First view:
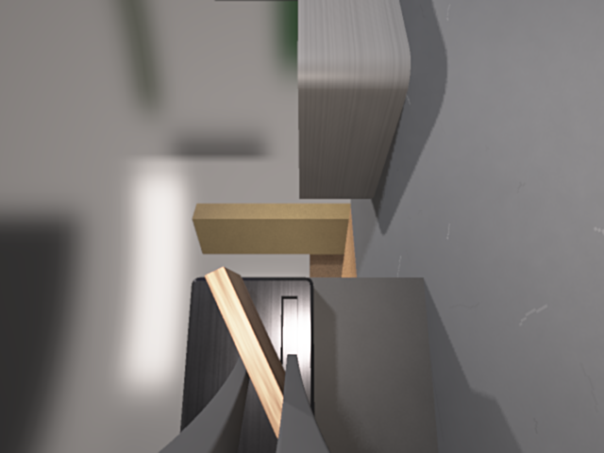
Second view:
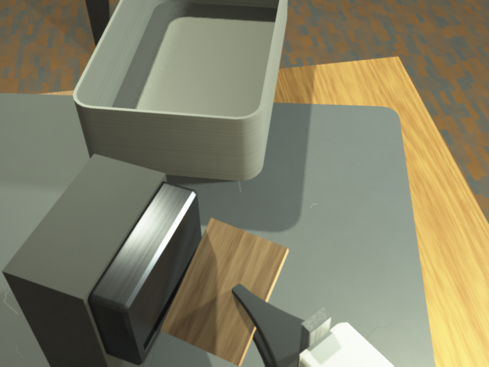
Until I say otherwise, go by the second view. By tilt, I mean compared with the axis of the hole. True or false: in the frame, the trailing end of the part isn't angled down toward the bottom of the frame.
False
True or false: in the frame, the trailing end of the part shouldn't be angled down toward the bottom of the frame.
True
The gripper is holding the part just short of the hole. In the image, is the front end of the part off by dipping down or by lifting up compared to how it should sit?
up
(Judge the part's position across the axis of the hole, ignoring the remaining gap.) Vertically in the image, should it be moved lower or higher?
Lower
